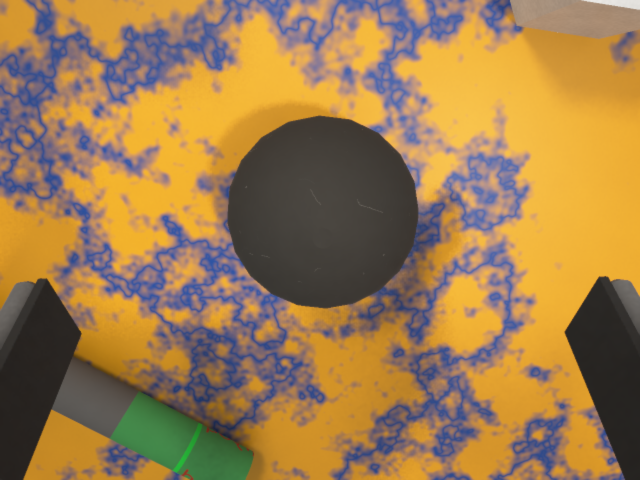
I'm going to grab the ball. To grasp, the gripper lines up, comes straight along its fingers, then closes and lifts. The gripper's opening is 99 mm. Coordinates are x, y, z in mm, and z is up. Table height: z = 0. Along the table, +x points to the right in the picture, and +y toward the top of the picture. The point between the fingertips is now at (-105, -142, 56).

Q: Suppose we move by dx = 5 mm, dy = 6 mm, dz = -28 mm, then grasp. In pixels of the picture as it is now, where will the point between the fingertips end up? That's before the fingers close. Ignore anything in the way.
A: (343, 239)

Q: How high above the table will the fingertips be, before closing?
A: 28 mm

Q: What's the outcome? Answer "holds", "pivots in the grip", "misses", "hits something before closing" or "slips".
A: holds
